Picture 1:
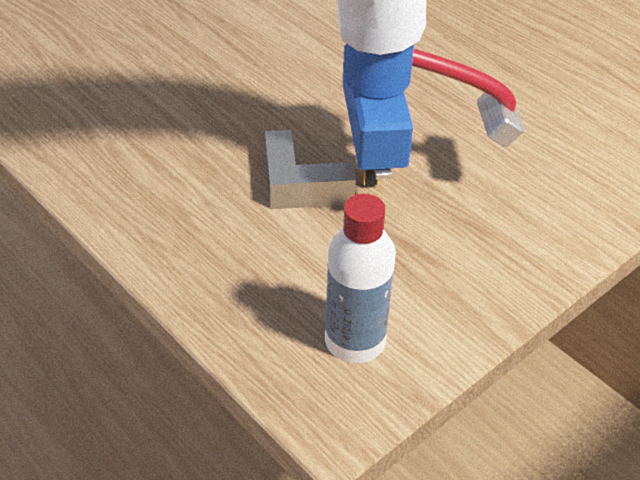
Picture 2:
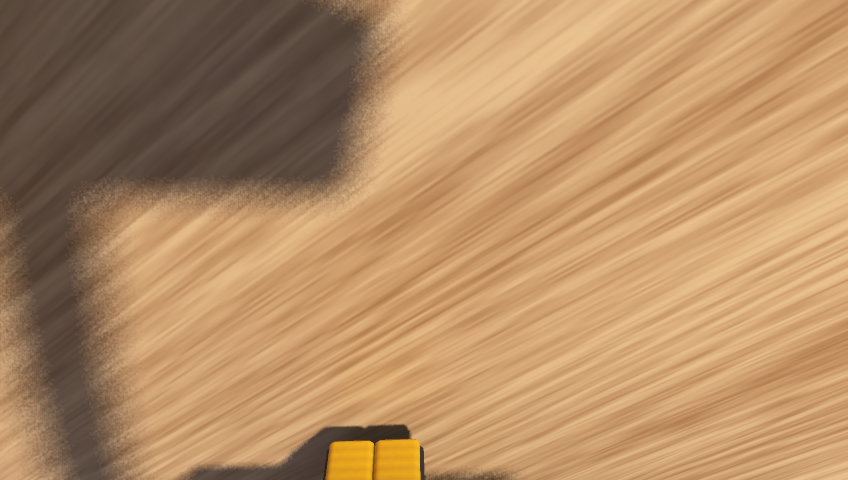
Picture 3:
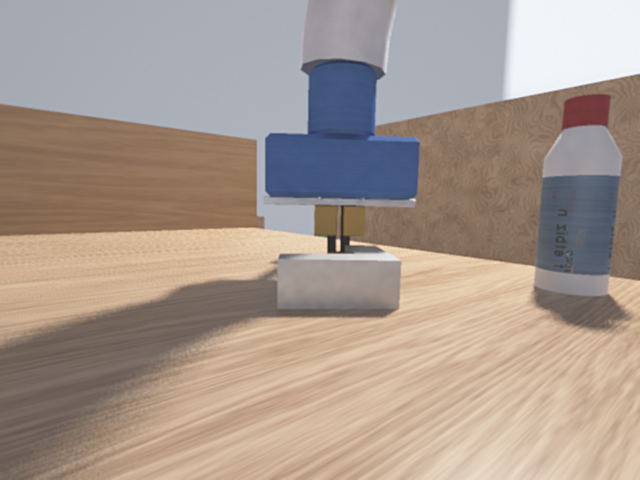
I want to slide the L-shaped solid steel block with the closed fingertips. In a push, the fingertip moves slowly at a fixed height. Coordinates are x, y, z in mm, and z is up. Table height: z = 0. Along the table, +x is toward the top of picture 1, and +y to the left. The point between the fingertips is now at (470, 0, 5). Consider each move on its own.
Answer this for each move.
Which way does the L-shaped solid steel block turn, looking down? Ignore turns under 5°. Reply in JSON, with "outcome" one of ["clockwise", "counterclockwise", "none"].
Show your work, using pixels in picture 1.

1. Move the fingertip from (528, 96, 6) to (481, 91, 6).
Center of mass: (299, 175)
Path: (266, 134) to (269, 168)
Looking along the push, its line passes 25 mm right of the center of mass.
Pushing on the right turns it counterclockwise.
Answer: {"outcome": "counterclockwise"}

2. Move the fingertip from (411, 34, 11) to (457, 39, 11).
Center of mass: (299, 175)
Path: (332, 219) to (327, 182)
Looking along the push, its line passes 25 mm right of the center of mass.
Pushing on the right turns it counterclockwise.
Answer: {"outcome": "counterclockwise"}
